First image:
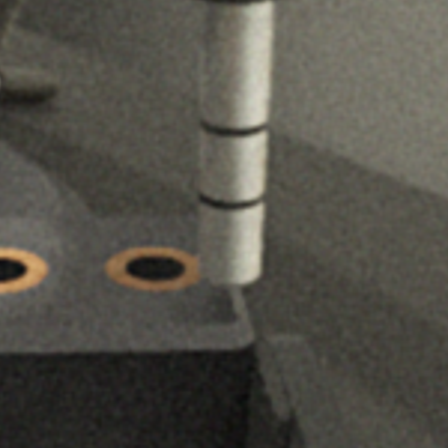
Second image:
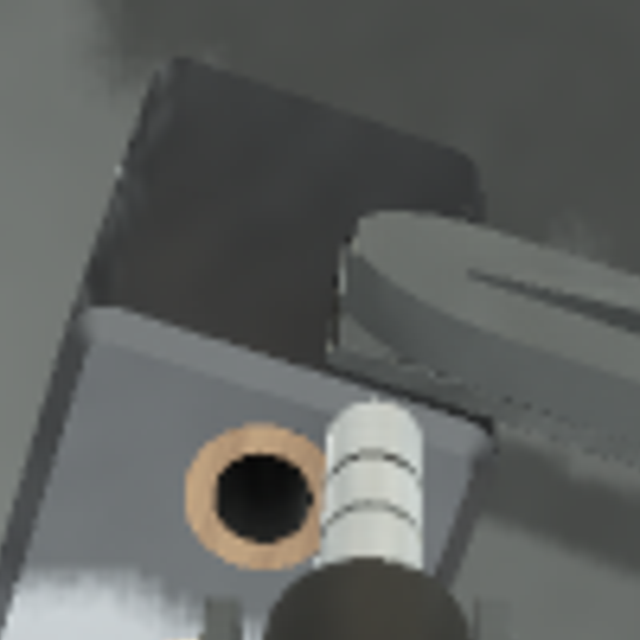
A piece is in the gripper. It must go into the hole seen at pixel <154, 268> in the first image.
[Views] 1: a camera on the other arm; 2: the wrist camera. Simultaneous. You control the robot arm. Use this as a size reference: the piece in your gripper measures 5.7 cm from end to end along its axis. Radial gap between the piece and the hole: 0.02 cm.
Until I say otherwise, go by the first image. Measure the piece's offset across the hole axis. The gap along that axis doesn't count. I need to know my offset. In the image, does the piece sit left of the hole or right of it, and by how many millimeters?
Right of it, 7.7 mm

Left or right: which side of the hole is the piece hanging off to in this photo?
right

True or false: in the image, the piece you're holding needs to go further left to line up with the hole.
True

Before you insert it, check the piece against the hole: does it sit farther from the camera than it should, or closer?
Closer
